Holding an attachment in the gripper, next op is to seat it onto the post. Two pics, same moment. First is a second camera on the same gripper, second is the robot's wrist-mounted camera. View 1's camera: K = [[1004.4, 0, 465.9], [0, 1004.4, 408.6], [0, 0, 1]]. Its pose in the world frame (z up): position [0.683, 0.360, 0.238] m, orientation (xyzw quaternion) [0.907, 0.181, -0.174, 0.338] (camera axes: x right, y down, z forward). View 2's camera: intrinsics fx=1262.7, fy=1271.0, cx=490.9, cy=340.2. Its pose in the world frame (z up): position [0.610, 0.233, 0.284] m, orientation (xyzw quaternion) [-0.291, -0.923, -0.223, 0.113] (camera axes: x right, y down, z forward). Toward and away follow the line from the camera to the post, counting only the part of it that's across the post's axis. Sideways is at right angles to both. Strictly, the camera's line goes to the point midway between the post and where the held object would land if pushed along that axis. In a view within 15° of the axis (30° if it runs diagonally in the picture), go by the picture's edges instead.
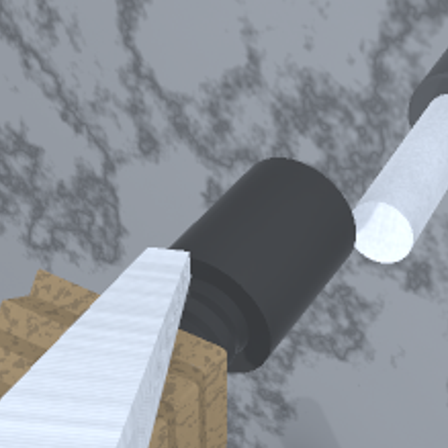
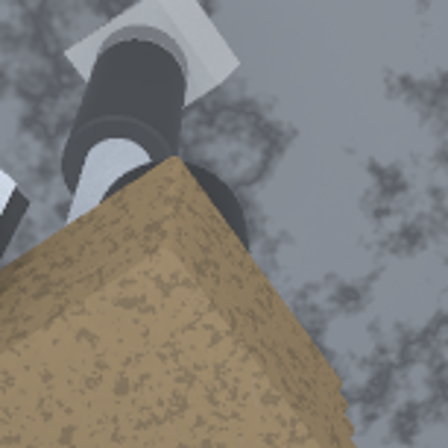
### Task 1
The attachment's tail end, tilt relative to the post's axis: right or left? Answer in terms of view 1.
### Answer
left
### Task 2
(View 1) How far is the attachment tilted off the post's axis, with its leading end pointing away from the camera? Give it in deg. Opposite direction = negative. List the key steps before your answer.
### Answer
Leading end at [299, 214]
30 mm back along its center line: [182, 343]
If it were straight, that would be at [202, 334]
The difference has a component of 20.2 px away from the camera
At about 5.65 px/mm, that's 20.2 / 5.65 = 3.6 mm
Its tail end leans asin(3.6 / 30) = 7° that way, so its leading end points toward the camera
Answer: -7
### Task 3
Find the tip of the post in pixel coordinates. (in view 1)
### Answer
[380, 232]
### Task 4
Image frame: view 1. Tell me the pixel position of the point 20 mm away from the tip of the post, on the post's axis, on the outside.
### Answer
[329, 310]
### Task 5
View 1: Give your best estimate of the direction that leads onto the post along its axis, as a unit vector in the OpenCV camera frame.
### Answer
[0.26, -0.62, 0.73]
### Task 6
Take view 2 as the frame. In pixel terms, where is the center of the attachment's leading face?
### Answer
[171, 233]
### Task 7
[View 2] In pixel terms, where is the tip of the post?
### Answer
[95, 273]
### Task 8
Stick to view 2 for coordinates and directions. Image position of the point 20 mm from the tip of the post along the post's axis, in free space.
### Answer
[78, 347]
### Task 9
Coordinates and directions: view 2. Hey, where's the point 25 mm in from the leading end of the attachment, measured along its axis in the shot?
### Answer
[165, 296]
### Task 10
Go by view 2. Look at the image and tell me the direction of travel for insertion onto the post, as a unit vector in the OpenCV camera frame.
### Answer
[-0.18, -0.45, 0.87]
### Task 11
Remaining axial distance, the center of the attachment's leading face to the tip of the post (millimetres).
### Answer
2.4 mm
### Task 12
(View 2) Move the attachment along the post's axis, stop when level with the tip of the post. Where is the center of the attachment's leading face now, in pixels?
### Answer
[172, 226]
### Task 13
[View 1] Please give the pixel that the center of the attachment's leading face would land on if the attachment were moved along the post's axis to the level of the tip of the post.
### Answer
[305, 206]
